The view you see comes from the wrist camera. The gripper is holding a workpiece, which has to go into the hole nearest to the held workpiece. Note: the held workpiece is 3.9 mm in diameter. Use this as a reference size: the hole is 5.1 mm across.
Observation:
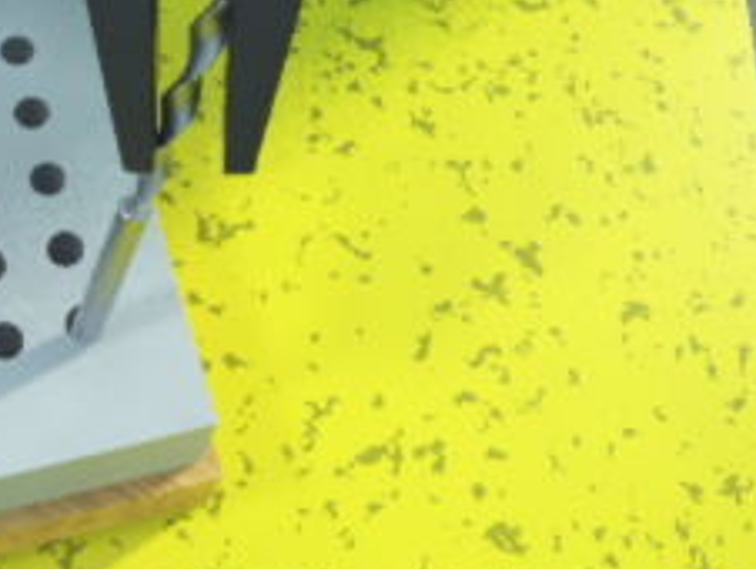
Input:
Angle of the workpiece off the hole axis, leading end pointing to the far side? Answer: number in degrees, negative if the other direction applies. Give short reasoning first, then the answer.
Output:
Leading end at (84, 335)
50 mm back along its center line: (203, 44)
If it were straight, that would be at (100, 147)
The difference has a component of 127.7 px to the far side
At about 9.29 px/mm, that's 127.7 / 9.29 = 13.7 mm
Its upper end leans asin(13.7 / 50) = 16° that way, so its leading end points to the near side
=> -16

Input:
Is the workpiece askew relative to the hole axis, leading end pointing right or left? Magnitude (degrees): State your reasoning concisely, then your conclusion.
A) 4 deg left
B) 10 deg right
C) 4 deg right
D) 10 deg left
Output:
Leading end at (84, 335)
50 mm back along its center line: (203, 44)
If it were straight, that would be at (100, 147)
The difference has a component of 96.5 px right
At about 10.88 px/mm, that's 96.5 / 10.88 = 8.9 mm
Its upper end leans asin(8.9 / 50) = 10° that way, so its leading end points left
=> D

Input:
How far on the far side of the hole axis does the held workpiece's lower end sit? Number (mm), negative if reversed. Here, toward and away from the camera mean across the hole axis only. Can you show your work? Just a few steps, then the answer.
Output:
Leading end at (84, 335), hole at (84, 322)
Gap along the axis ≈ 0.7 mm
Pushed straight in, it lands at (84, 336)
Its miss has a component of 14.0 px to the near side
Scale that way ≈ 7.37 px/mm
Offset = 14.0 / 7.37 = 1.9 mm
=> -1.9
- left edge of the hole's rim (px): (64, 321)
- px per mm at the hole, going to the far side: 7.3
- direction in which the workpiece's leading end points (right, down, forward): [-0.36, 0.59, 0.72]
